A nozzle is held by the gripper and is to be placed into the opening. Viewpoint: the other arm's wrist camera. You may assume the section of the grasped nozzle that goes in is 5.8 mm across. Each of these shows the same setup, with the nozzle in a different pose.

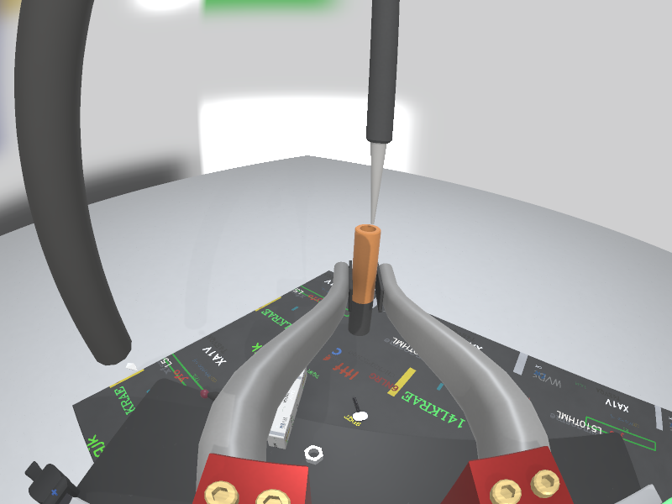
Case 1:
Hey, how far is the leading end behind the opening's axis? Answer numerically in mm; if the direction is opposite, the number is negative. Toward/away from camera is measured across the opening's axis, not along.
-1.3

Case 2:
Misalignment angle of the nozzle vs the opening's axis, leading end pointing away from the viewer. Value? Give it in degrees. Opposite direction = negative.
0
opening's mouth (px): (368, 228)

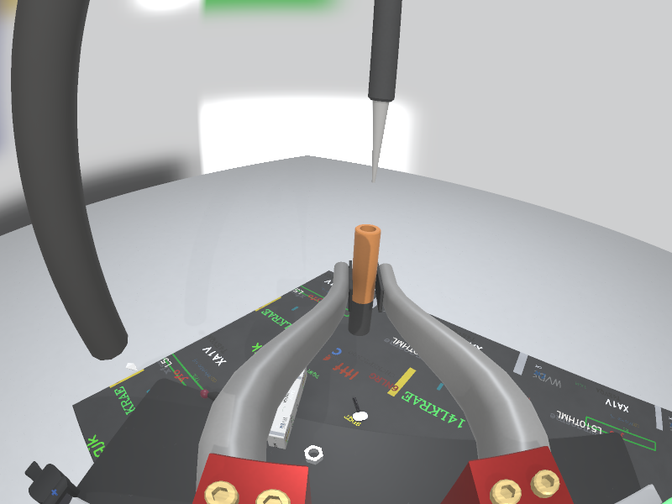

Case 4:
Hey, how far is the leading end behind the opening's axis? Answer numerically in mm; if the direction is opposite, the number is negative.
+3.6

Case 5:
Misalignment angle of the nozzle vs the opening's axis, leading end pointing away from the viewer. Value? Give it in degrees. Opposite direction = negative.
+5
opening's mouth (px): (368, 228)

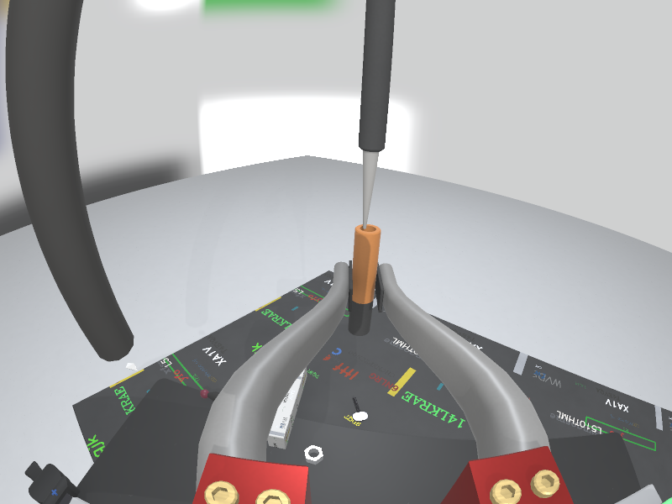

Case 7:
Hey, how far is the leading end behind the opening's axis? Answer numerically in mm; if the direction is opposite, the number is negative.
-0.4

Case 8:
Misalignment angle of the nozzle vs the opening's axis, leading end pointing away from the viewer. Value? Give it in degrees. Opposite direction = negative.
+5
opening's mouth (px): (368, 228)

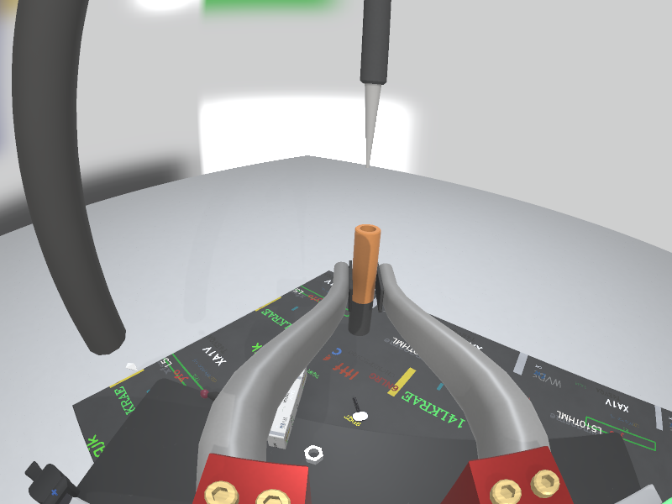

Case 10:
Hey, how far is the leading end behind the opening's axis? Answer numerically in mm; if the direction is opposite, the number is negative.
+2.4

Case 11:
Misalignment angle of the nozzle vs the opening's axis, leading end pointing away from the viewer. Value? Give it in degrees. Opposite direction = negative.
+3
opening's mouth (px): (368, 228)

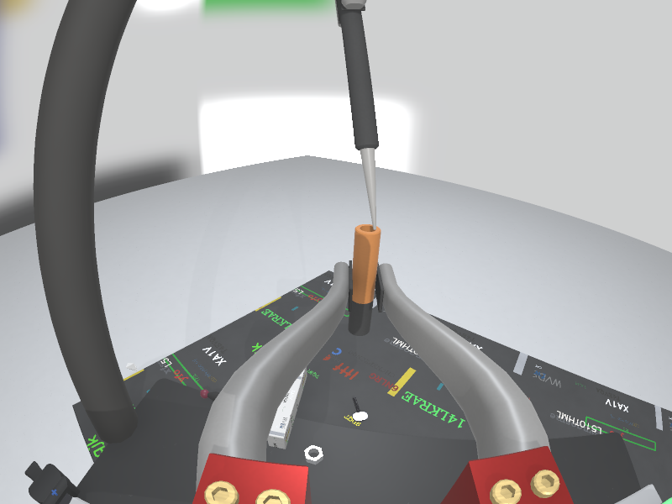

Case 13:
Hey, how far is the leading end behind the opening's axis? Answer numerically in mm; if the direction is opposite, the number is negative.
-1.3

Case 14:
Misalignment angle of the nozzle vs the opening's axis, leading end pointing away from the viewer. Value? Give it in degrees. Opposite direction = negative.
-18
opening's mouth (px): (368, 228)

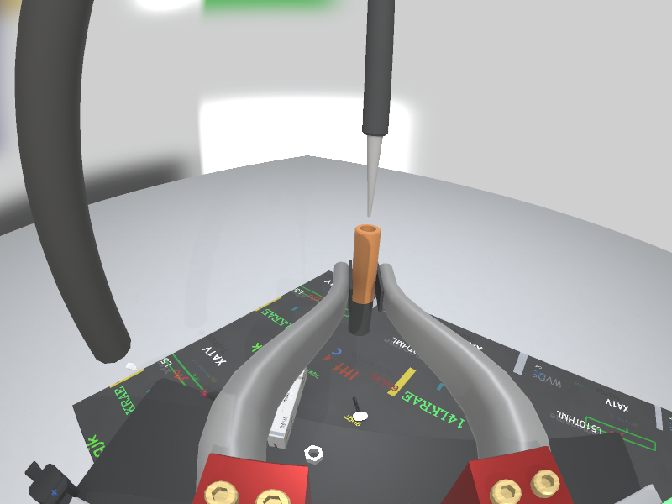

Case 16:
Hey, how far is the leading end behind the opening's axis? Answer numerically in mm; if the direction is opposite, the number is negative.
0.0

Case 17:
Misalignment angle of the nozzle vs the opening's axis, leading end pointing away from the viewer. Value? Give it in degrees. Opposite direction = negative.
0
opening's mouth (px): (368, 228)

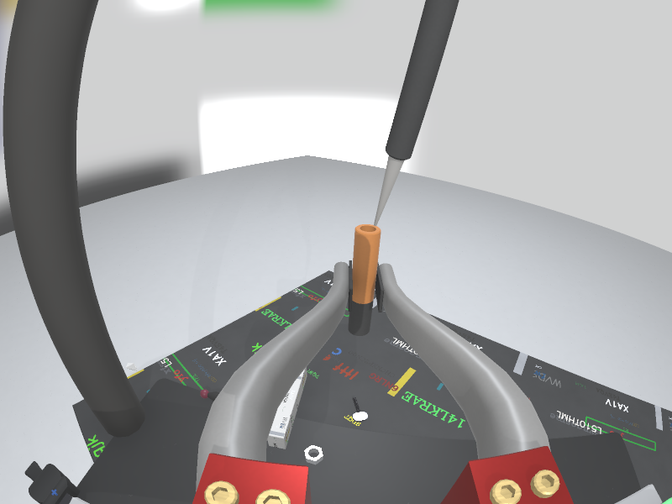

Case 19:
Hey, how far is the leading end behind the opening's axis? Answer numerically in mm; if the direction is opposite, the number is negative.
+2.8

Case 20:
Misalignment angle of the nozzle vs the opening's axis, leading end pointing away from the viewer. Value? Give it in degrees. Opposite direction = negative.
+15
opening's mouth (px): (368, 228)

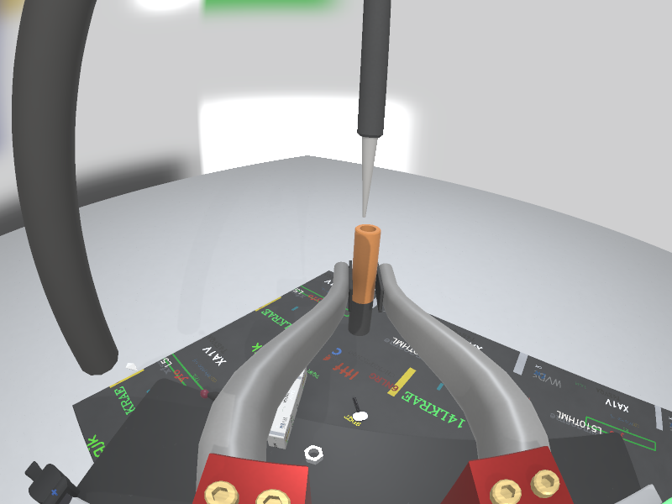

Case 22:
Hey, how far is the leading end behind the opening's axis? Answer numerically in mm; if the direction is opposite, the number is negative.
+0.7

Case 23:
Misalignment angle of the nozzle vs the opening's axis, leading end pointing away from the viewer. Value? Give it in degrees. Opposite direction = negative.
+1
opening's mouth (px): (368, 228)
